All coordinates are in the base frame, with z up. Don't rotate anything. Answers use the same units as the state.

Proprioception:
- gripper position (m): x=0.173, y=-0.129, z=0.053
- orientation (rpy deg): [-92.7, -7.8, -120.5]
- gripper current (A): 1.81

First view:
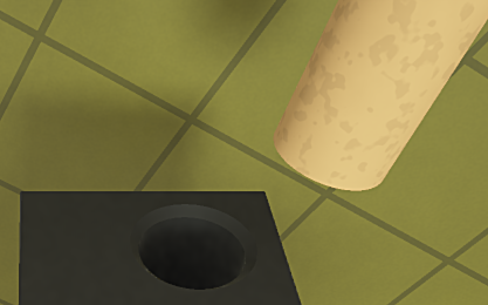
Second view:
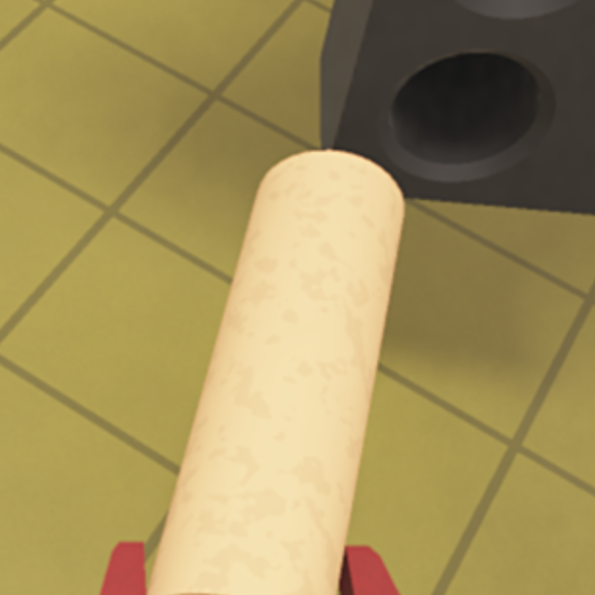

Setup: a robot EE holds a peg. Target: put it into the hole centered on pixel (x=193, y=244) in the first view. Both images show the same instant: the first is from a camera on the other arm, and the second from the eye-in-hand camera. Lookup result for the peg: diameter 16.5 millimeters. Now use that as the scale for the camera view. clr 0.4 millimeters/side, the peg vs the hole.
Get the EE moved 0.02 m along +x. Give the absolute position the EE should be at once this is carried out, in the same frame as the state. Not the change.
x=0.193, y=-0.129, z=0.053
